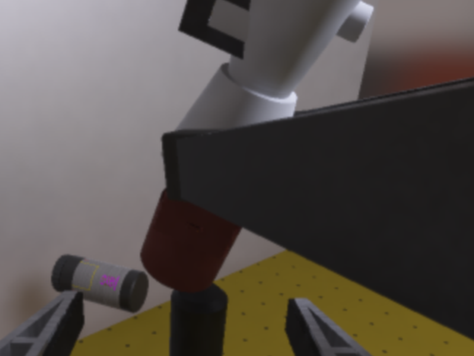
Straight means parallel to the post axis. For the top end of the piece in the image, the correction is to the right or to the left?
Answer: left
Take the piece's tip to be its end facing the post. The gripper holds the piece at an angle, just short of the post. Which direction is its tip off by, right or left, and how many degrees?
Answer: Left, 17 degrees
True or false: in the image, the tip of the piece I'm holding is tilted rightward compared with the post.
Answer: False
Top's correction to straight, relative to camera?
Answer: 12° away from the camera.
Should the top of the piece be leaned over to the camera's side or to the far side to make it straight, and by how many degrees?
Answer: To the far side, 12 degrees.
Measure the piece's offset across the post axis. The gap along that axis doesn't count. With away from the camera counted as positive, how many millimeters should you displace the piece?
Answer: -5 mm
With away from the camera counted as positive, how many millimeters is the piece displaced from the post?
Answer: 5 mm
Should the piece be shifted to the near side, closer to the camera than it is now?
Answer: Yes
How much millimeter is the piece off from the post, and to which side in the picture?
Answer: 6 mm to the left
